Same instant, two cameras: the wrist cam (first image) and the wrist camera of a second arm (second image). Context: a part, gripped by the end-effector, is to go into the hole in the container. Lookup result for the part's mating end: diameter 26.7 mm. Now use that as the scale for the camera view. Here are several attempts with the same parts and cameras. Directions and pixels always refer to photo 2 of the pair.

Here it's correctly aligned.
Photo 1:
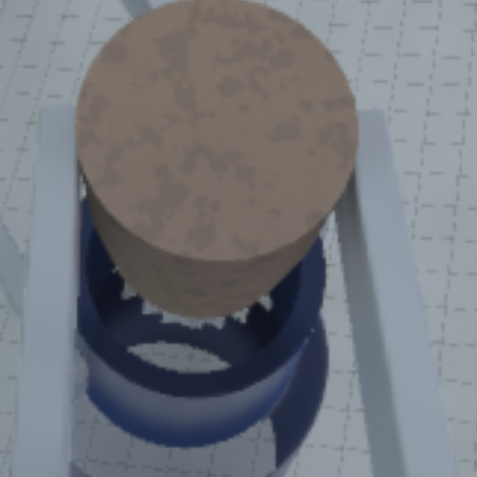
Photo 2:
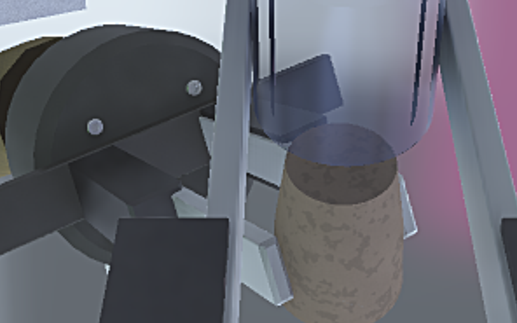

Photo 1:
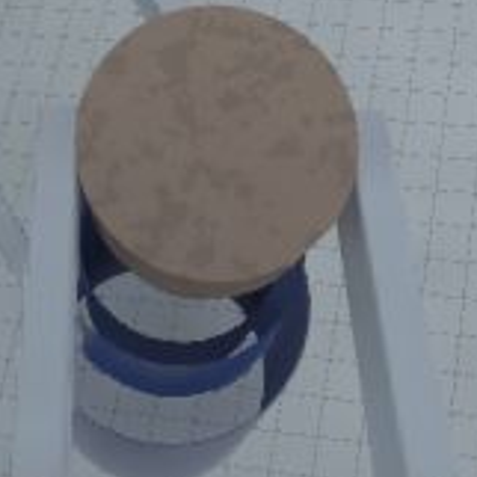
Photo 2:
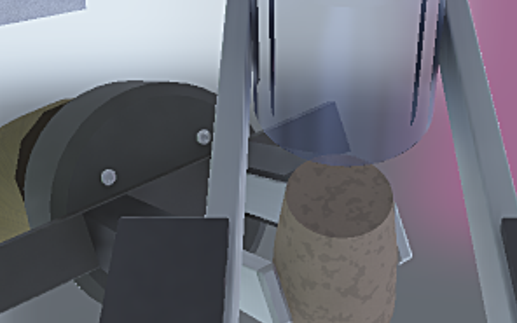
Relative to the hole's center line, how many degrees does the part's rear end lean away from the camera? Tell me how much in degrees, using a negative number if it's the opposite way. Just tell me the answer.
2
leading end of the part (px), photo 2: (339, 194)
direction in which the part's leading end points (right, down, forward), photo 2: [0.02, -0.83, -0.56]
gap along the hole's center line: 27.3 mm

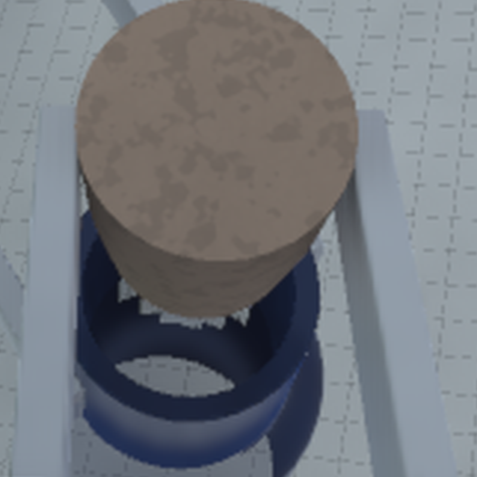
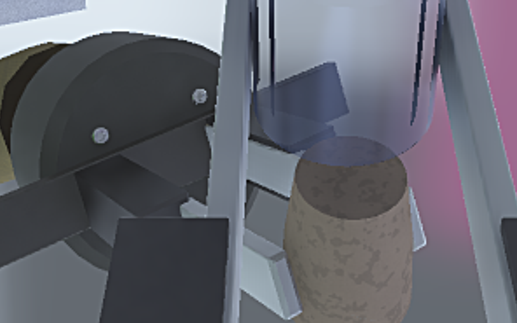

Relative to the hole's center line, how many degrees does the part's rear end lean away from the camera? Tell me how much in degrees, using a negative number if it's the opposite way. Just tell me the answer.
0
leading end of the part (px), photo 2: (350, 175)
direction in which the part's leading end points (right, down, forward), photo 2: [0.00, -0.84, -0.54]
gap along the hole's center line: 17.6 mm
